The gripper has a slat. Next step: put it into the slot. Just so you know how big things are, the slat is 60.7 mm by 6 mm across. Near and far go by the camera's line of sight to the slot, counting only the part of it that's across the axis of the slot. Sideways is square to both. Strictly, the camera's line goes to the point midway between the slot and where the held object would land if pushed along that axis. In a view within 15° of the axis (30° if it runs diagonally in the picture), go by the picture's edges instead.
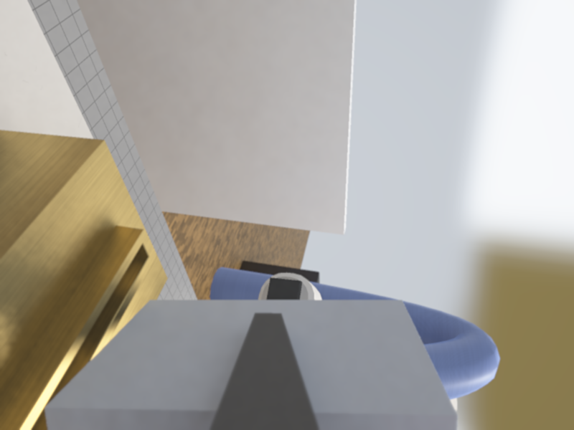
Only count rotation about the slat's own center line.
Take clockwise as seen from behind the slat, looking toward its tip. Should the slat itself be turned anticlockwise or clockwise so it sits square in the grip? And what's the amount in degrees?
10° anticlockwise

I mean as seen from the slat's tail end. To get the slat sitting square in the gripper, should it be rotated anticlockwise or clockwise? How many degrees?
10° anticlockwise

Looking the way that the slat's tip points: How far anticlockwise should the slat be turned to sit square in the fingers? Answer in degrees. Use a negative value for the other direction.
+10
